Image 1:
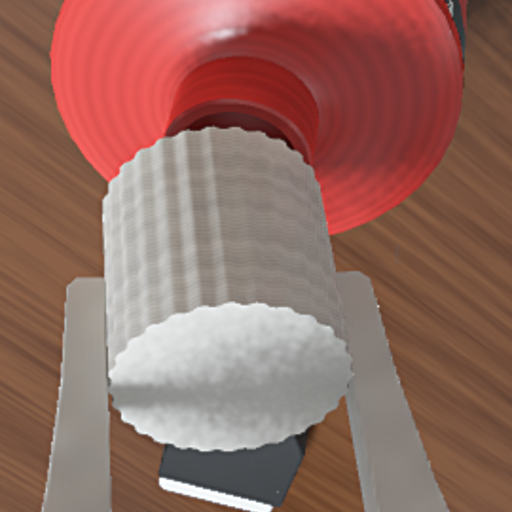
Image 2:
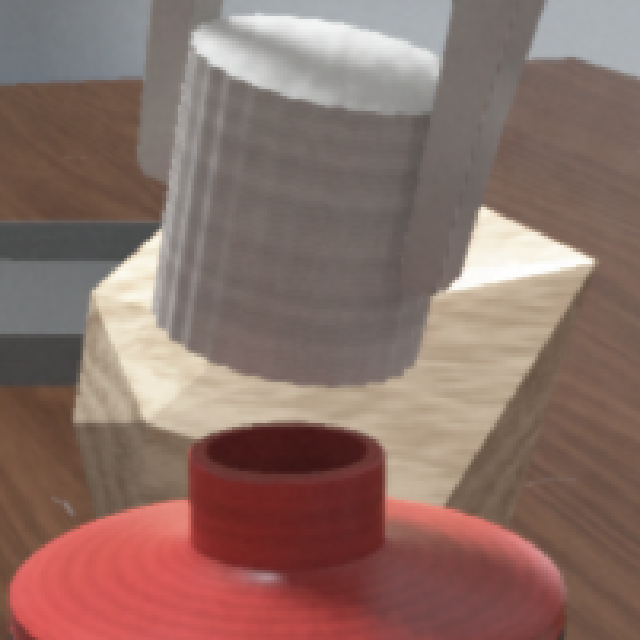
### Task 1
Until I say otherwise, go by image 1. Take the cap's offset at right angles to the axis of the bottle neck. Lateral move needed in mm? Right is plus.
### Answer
1.7 mm
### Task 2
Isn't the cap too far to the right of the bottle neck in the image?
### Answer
No
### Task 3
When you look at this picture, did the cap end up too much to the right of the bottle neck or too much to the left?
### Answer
left
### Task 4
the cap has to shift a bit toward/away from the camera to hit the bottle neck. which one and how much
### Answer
away, 2.1 mm
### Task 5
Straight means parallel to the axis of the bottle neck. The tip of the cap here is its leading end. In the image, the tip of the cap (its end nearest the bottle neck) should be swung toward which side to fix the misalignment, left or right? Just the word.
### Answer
right
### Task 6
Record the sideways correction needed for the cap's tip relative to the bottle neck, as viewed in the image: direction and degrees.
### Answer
Right, 13.3°
